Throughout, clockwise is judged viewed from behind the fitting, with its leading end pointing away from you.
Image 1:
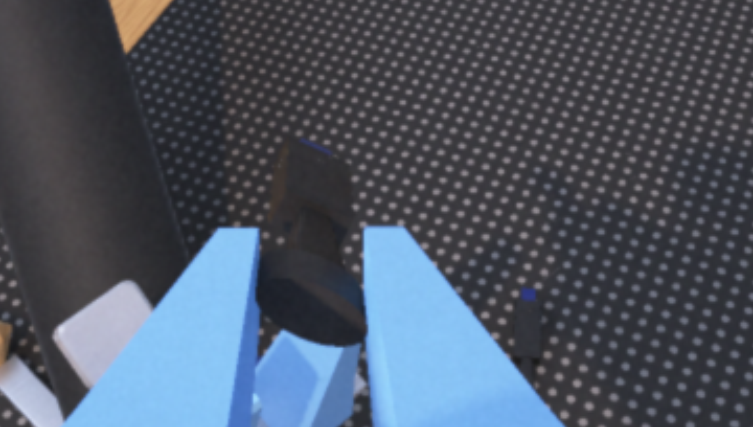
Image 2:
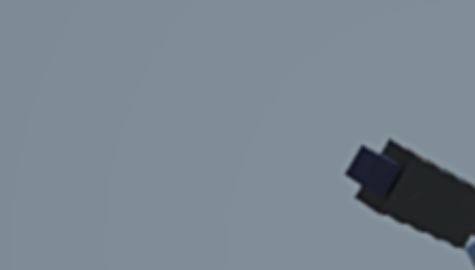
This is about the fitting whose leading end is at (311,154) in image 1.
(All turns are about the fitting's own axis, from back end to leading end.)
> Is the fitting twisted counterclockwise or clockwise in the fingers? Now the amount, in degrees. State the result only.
clockwise, 25°
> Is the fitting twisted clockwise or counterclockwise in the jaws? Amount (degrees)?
clockwise, 25°
